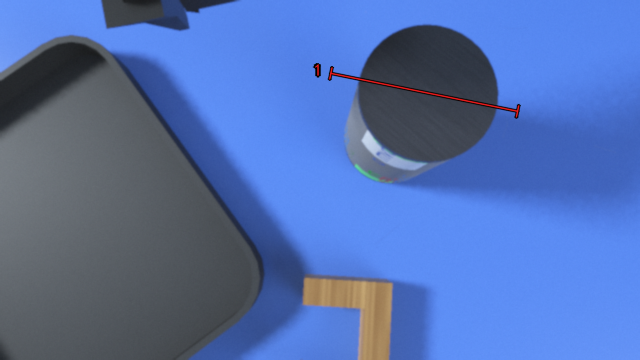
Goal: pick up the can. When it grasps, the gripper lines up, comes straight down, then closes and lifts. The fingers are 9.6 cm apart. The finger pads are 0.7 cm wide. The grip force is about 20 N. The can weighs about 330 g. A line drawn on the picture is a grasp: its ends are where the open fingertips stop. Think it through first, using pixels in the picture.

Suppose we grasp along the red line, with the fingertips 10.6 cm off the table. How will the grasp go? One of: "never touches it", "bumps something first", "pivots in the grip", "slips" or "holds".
Open fingertips: (330, 73) and (517, 111)
Way in: clear.
The fingers overlap it by 1.6 cm from their tips.
Width at the pads: 6.5 cm
Once gripped, the pads press on it head-on.
Weight: about 330 g
Center of mass: (404, 120), 0.5 cm horizontally from the middle of where it's gripped
The pads can hold that.
Answer: holds
